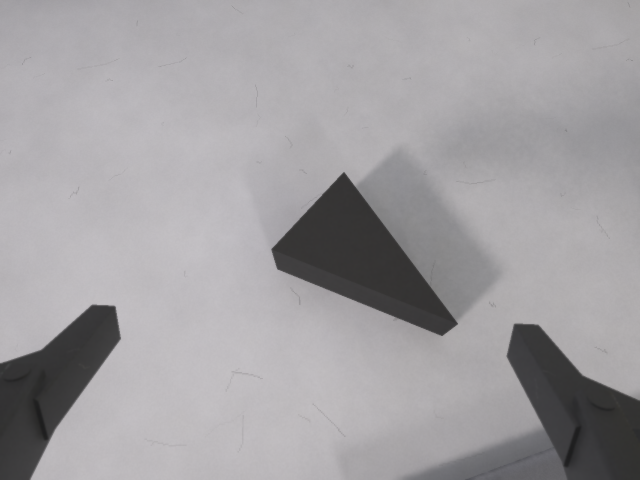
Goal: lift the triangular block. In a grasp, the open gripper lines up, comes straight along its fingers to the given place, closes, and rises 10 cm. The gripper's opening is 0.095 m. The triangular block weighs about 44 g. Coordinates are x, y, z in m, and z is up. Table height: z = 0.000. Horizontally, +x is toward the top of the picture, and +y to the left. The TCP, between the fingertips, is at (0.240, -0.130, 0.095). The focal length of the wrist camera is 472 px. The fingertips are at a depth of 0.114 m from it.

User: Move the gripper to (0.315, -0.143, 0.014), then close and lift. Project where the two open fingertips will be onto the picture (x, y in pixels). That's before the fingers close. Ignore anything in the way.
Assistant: (241, 196) and (447, 204)

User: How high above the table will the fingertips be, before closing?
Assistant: 0.014 m

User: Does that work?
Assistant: No
